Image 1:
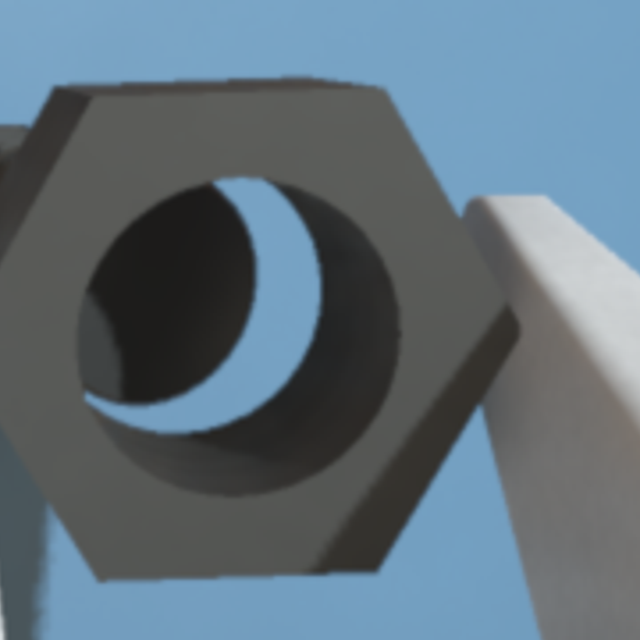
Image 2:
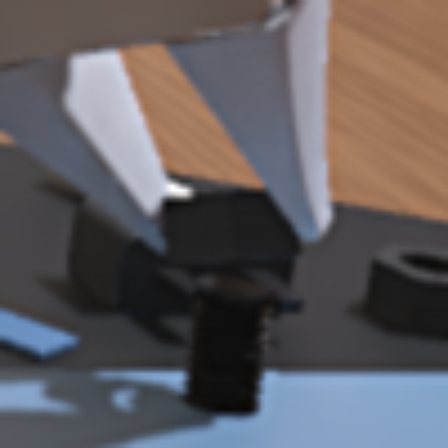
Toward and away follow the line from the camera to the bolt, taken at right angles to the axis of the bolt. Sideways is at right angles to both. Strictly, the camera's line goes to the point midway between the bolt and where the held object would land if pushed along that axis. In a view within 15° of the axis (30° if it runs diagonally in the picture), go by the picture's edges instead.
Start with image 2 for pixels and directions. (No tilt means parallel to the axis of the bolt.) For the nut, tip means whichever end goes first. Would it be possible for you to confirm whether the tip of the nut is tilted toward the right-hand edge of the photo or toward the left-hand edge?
It is tilted toward the right-hand edge.
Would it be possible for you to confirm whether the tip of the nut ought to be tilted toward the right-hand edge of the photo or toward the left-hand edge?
It ought to be tilted toward the left-hand edge.
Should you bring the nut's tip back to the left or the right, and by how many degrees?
The left, 14°
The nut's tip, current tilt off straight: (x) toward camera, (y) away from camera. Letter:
x
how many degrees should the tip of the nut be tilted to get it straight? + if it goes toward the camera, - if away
-12°
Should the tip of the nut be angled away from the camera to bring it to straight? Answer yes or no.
yes
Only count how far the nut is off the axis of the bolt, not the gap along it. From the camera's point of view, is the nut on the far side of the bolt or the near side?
The far side
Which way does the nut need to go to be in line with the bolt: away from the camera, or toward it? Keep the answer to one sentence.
It needs to go toward the camera.
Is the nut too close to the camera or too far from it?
Too far
